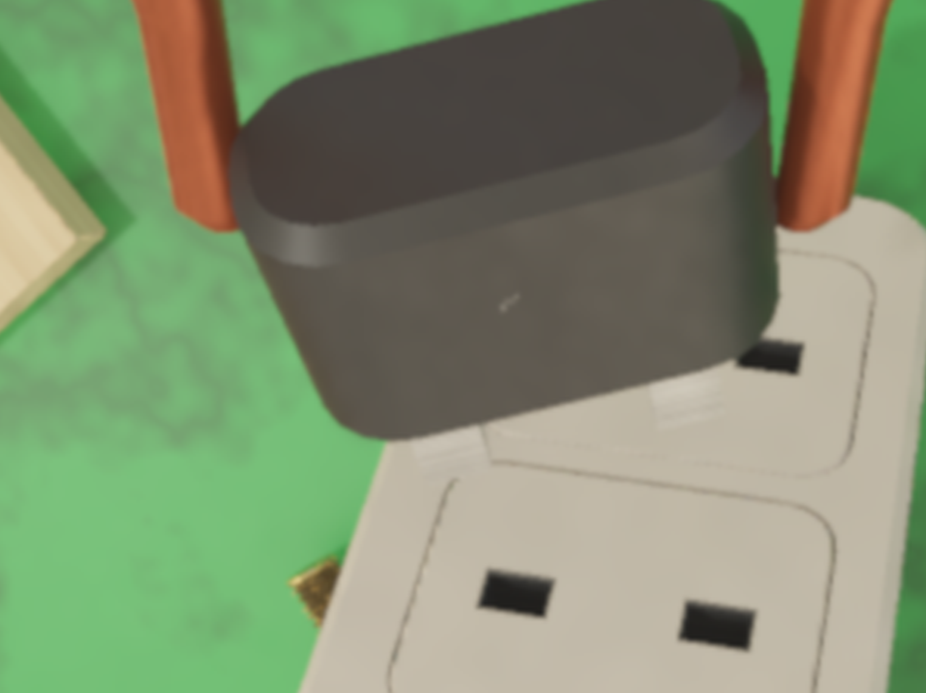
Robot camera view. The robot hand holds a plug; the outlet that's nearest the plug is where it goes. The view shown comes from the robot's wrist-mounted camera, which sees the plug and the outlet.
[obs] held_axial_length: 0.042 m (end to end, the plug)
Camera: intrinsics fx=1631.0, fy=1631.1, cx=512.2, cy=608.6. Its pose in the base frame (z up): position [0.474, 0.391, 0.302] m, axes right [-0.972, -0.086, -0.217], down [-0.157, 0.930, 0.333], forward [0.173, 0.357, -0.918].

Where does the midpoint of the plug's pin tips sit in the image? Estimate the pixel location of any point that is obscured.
(571, 436)
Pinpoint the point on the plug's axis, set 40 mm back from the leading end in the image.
(492, 123)
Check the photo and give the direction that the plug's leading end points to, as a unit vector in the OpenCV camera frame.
[0.18, 0.48, 0.86]
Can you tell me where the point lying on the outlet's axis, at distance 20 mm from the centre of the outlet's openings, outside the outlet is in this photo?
(614, 495)
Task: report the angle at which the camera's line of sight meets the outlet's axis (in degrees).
33.5°
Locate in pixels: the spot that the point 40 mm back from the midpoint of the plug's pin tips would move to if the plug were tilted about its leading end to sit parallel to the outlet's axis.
(556, 88)
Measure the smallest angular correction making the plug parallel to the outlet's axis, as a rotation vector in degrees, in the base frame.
[6, -3, -4]
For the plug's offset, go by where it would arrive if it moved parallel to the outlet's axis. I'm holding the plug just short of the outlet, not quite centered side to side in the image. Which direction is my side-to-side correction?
Rightward.
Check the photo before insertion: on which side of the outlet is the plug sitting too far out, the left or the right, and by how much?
The left, 3.9 mm
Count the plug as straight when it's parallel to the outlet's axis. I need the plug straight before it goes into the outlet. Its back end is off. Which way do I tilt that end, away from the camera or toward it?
Away from the camera.
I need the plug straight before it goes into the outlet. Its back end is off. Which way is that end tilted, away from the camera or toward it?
Toward the camera.
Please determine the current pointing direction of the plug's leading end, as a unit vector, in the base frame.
[-0.10, 0.74, -0.67]
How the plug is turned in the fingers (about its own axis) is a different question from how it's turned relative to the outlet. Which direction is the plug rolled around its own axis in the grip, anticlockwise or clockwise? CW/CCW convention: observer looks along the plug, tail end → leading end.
Anticlockwise
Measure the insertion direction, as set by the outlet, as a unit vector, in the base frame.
[0.00, 0.81, -0.59]
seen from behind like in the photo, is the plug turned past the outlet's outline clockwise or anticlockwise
anticlockwise
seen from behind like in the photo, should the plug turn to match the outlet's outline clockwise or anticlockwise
clockwise
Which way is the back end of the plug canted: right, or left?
It's canted left.
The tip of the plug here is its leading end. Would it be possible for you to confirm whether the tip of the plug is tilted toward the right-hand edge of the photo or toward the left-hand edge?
It is tilted toward the right-hand edge.
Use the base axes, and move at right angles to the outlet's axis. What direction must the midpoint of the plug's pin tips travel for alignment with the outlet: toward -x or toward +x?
-x
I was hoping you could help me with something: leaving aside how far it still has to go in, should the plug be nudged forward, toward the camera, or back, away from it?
forward
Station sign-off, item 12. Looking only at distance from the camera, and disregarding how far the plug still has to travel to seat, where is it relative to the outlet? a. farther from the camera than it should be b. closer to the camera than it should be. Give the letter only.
a
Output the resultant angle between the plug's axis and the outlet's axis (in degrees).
8.0°
